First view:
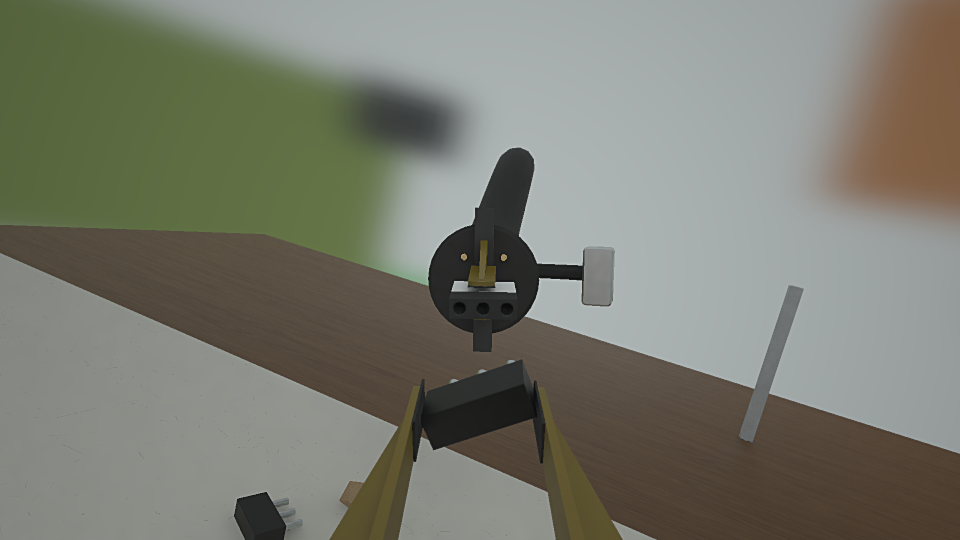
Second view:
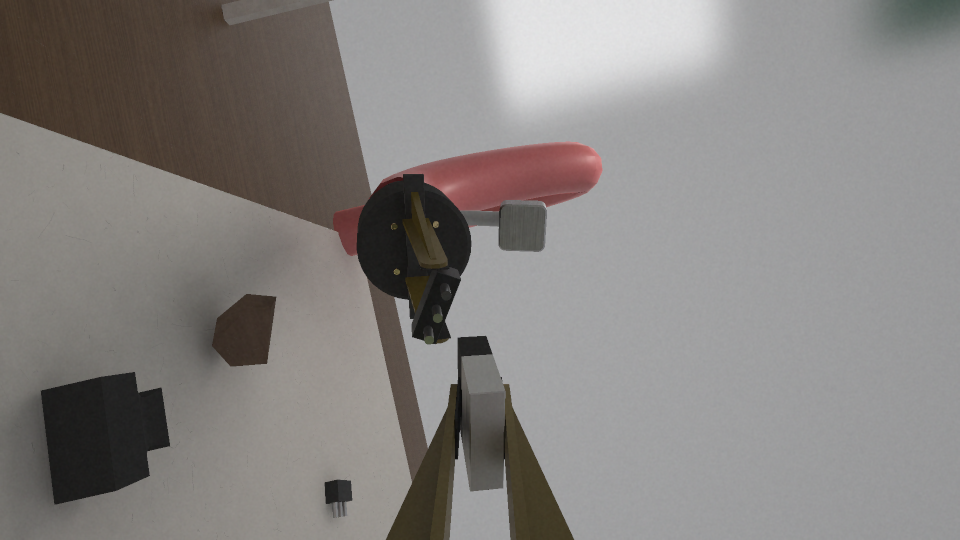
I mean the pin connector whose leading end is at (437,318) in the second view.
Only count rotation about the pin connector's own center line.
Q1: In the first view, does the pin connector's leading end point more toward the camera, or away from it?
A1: Away
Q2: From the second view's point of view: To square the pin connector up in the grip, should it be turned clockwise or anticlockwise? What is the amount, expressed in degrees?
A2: Anticlockwise, 21.9°
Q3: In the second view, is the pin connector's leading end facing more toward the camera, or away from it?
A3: Toward
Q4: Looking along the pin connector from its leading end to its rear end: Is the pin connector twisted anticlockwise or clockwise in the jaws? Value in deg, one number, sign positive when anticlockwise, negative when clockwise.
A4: -21.9
